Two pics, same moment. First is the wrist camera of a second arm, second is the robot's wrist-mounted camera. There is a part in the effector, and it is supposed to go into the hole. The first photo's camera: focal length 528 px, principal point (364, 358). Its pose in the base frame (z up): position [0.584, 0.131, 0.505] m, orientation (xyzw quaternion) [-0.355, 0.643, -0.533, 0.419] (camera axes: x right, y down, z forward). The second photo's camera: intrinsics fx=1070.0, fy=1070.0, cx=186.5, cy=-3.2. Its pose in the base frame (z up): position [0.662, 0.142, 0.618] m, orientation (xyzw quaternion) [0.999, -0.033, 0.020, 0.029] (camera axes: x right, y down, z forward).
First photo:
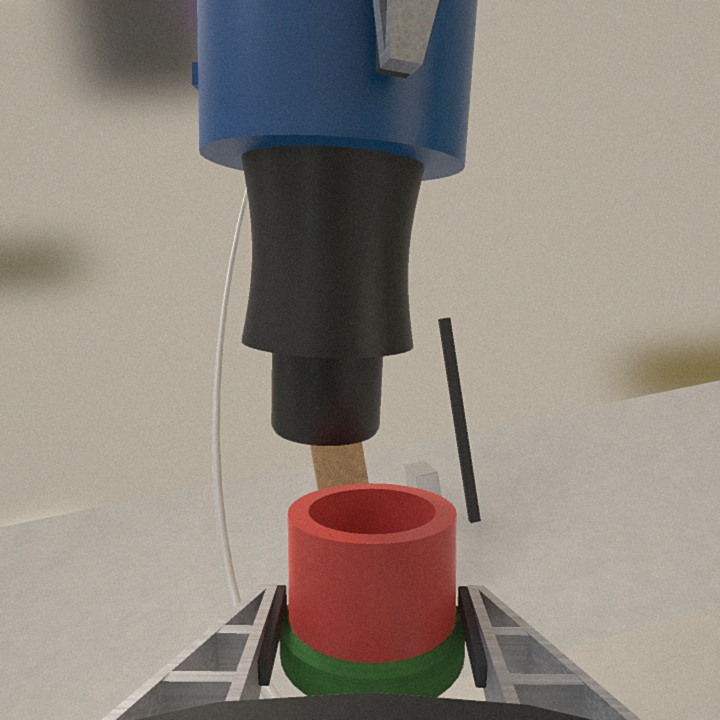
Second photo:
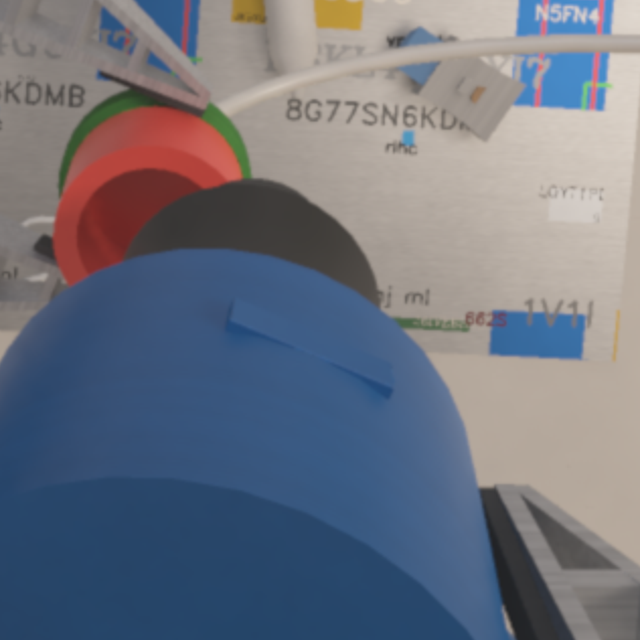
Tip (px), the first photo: (325, 428)
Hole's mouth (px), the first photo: (372, 508)
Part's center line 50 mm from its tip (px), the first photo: (335, 132)
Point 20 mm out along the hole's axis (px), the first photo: (371, 383)
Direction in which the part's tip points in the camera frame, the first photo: [-0.04, 0.98, 0.19]
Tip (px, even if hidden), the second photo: (255, 247)
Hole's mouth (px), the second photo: (150, 238)
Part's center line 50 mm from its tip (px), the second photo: (212, 520)
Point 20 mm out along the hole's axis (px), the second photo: (144, 311)
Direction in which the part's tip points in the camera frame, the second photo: [0.13, -0.21, 0.97]
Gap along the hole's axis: 10.7 mm
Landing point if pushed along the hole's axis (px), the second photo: (251, 213)
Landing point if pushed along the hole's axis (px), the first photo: (326, 486)
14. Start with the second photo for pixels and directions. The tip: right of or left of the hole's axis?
Right
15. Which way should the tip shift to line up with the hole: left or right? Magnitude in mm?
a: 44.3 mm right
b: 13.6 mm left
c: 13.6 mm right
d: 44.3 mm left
b
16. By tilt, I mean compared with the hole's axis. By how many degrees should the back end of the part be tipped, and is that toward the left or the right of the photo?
7°, toward the right.
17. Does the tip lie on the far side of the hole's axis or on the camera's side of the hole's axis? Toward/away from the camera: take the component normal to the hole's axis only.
Camera's side
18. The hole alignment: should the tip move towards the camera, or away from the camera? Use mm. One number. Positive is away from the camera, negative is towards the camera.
3.4
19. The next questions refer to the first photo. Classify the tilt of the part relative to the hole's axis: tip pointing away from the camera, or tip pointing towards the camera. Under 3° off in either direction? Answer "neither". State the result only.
Away
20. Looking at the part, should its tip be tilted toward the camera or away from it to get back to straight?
toward
